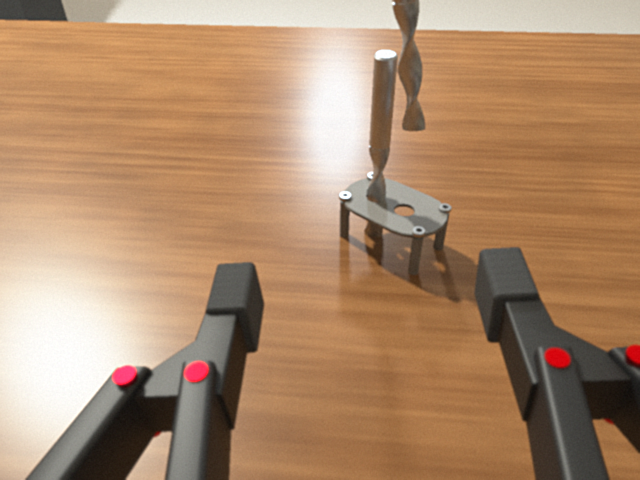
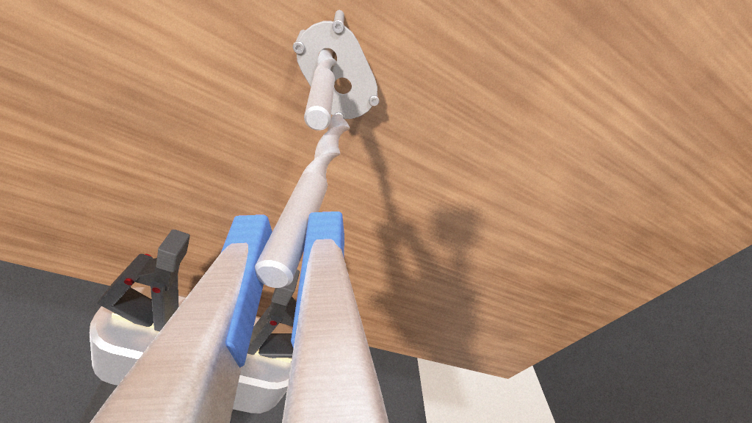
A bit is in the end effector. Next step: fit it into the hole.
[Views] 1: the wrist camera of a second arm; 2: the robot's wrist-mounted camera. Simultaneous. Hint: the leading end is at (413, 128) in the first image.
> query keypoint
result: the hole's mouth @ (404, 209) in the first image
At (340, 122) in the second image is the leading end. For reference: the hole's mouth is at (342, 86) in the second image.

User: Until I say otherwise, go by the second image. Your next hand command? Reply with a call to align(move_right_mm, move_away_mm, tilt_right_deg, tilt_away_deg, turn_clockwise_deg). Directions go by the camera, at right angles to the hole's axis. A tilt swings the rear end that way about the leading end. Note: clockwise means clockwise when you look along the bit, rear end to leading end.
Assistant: align(0.0, 0.0, 9, 3, 0)
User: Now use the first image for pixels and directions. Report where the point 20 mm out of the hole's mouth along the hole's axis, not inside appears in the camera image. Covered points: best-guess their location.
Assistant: (408, 173)
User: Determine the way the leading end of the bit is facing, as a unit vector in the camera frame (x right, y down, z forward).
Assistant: [0.17, 0.75, 0.64]
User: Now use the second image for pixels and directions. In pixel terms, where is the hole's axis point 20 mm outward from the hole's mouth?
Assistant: (341, 101)
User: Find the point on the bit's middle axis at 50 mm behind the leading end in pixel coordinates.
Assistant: (314, 181)
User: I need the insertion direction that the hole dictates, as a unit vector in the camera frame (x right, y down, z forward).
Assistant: [-0.05, -0.66, 0.75]
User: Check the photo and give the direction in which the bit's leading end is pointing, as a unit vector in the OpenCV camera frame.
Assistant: [0.10, -0.61, 0.79]
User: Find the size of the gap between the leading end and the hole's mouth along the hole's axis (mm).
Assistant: 42.0 mm
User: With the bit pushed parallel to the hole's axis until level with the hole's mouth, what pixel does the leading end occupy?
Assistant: (342, 86)
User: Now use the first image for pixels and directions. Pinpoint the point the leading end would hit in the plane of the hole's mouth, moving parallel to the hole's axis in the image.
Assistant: (404, 209)
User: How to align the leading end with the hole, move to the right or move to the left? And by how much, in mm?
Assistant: 0.0 mm
